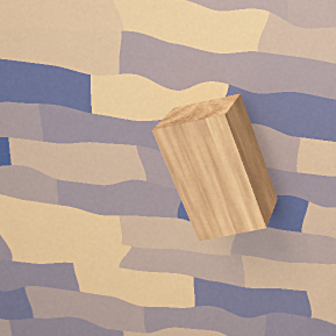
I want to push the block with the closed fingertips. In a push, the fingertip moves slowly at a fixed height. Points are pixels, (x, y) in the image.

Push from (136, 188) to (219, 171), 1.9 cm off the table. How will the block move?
It slides along with almost no turn.

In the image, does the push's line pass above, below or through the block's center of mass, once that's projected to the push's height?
Through it

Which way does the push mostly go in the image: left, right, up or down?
right
